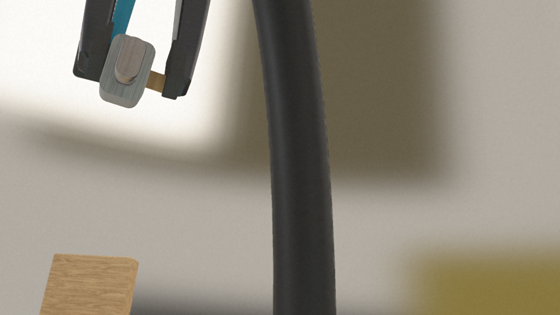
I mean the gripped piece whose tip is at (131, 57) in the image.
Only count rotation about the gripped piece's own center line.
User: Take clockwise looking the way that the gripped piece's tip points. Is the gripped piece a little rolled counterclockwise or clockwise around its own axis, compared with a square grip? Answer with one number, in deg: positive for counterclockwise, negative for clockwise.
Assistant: 5

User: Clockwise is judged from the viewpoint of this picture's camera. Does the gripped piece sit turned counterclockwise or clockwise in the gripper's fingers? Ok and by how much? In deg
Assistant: Clockwise, 5°

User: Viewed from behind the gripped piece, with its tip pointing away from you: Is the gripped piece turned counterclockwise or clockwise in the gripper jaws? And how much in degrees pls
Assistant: Counterclockwise, 5°

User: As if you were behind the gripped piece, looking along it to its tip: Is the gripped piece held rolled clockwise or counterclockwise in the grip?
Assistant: Counterclockwise
